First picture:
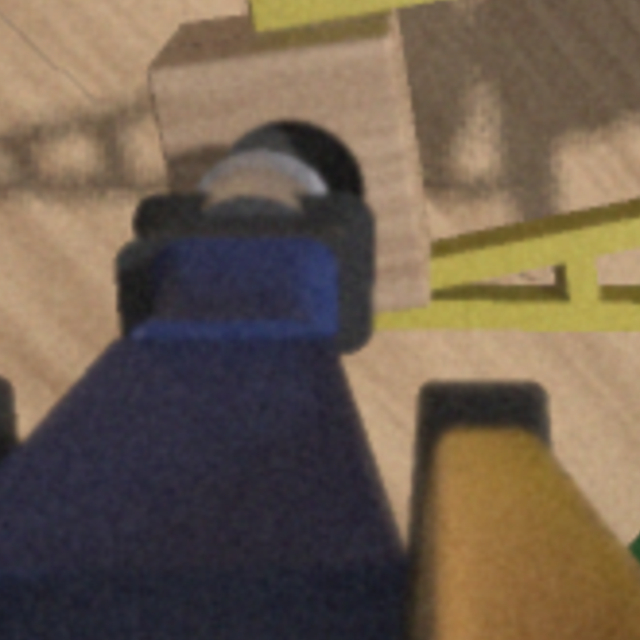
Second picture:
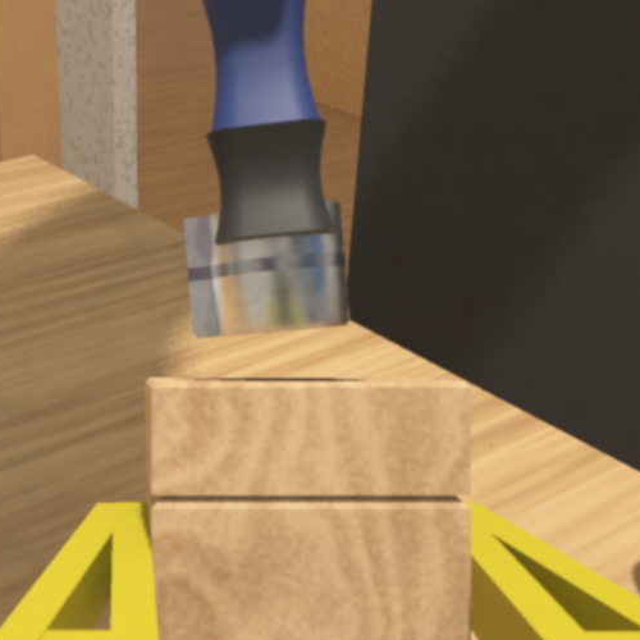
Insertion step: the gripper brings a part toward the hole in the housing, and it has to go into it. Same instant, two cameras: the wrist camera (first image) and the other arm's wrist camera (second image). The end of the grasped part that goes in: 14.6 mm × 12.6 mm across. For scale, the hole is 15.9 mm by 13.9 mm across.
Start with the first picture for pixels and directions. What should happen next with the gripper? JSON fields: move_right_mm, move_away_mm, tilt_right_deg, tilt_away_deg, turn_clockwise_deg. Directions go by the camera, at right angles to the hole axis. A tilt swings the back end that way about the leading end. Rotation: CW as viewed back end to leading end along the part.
{"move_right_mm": 1.8, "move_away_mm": -1.3, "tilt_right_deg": -2, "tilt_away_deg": -4, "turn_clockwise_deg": -8}
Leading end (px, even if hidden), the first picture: (263, 214)
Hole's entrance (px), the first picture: (291, 192)
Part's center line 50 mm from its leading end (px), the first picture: (199, 517)
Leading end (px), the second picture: (282, 331)
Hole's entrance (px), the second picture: (290, 379)
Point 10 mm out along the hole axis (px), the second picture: (290, 271)
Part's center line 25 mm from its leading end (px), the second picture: (260, 66)
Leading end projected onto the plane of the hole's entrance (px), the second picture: (282, 379)
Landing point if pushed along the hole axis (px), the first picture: (268, 199)

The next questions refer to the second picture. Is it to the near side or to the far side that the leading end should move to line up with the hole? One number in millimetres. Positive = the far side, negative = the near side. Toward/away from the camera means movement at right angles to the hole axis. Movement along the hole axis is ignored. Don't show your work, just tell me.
-2.1

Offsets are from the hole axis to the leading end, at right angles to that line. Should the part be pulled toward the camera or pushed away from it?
pulled

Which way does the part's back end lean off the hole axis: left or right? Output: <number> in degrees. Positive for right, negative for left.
-5

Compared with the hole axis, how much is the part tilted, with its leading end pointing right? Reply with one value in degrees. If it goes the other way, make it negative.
+5
